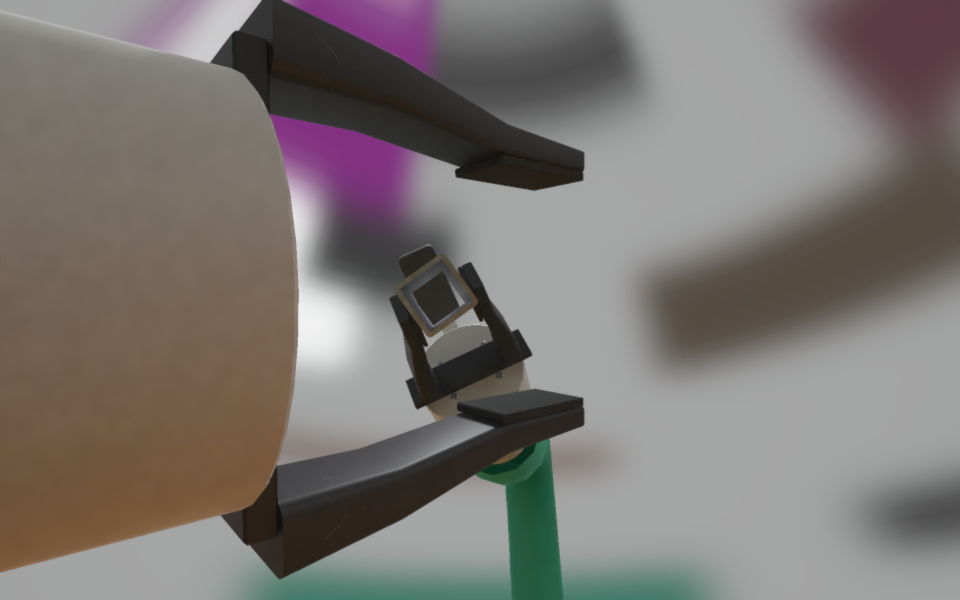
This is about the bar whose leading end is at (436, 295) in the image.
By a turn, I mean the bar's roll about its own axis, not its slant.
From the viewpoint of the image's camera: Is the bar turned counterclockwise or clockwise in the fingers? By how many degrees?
counterclockwise, 11.5°

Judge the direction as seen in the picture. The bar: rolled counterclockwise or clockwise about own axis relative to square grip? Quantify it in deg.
counterclockwise, 11.5°

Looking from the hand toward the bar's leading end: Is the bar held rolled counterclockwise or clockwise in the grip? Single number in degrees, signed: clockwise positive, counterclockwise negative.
+11.5
